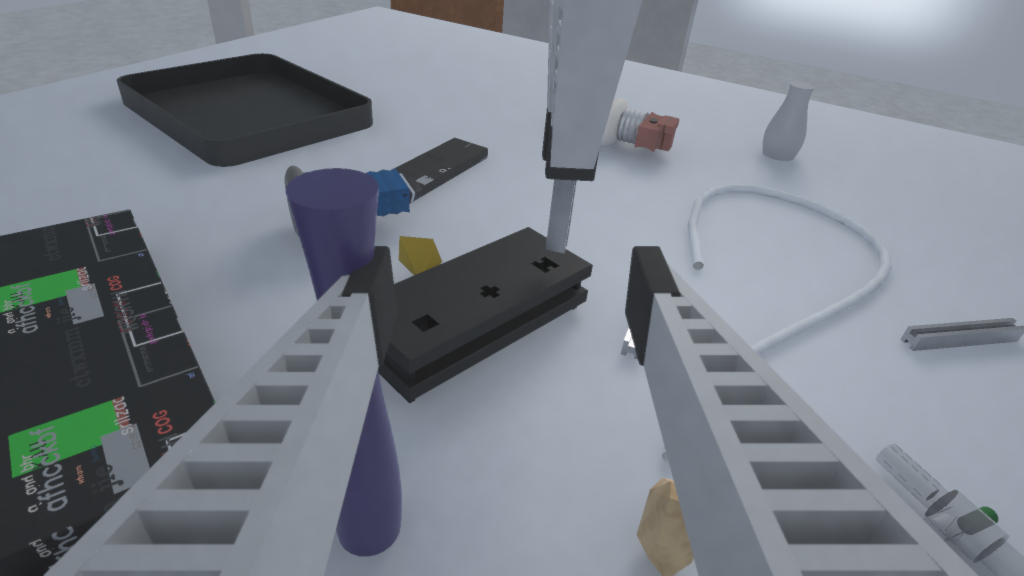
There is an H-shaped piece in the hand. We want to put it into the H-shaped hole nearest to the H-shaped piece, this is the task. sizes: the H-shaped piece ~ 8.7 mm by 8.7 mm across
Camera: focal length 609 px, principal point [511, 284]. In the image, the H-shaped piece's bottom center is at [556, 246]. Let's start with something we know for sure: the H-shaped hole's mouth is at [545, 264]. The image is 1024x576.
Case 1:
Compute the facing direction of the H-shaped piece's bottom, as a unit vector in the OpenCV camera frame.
[-0.07, 0.80, 0.59]
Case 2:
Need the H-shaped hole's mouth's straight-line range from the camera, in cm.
28.7 cm
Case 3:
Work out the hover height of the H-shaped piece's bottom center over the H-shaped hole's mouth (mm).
12 mm
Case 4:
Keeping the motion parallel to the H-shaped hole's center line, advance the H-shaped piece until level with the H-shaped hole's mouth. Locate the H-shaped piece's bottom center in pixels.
[553, 267]
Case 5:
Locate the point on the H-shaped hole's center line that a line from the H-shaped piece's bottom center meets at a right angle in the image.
[547, 243]
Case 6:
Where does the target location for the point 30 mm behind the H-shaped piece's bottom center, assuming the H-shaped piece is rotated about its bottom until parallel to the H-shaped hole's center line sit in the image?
[564, 187]
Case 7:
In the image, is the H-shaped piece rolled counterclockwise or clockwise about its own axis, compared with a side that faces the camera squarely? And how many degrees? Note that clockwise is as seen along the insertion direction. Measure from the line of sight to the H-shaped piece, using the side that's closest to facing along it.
Clockwise, 7°
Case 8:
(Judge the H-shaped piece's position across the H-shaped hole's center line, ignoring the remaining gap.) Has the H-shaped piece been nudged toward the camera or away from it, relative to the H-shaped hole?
Toward it
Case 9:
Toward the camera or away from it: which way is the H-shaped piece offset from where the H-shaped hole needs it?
Toward
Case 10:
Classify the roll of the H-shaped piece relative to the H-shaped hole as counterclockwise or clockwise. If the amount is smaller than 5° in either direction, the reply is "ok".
Counterclockwise
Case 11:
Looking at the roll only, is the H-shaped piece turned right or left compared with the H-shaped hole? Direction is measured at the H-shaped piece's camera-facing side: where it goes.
Right
